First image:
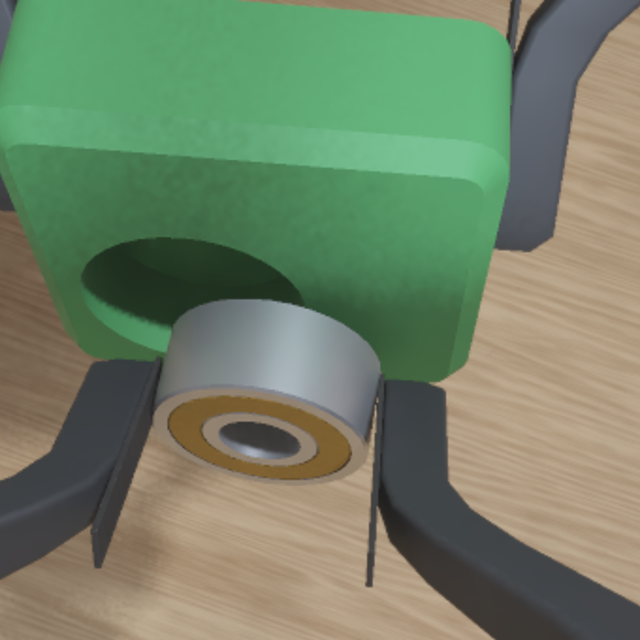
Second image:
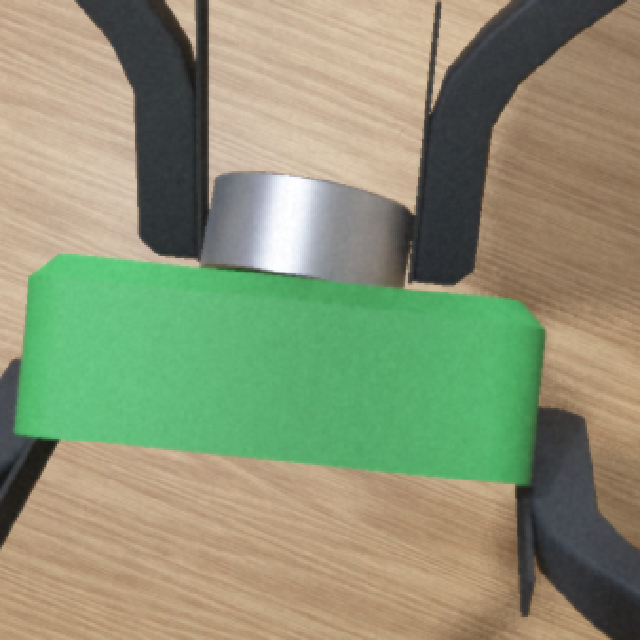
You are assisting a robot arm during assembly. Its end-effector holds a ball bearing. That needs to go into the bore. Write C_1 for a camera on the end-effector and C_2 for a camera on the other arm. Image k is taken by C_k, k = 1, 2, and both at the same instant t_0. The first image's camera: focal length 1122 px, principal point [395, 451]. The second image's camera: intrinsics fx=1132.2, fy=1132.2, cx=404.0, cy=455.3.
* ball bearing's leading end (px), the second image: [301, 286]

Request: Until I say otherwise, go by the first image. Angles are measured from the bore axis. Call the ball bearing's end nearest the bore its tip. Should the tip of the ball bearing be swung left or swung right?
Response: It should be swung left.

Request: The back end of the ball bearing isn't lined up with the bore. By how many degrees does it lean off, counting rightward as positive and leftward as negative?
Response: -4.0°
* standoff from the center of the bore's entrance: 3 mm

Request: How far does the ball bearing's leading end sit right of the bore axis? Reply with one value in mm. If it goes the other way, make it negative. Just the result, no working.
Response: +9

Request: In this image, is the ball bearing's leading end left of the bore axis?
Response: no
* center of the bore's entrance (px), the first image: [194, 304]

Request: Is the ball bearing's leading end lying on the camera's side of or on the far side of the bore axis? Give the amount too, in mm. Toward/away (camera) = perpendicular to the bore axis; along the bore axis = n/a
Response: 4 mm to the far side
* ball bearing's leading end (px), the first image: [276, 358]
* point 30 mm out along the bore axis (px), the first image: [152, 578]
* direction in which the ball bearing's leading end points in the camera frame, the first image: [0.12, -0.90, 0.43]
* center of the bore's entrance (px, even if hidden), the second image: [373, 311]
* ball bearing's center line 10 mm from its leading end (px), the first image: [259, 440]
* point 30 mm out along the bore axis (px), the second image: [401, 32]
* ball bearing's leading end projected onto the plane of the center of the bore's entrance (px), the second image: [298, 309]
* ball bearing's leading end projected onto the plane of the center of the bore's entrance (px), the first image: [278, 337]

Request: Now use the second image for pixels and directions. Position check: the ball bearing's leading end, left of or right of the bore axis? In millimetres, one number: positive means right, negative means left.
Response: -8

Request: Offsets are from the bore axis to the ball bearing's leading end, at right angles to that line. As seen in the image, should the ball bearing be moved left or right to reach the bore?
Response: Right
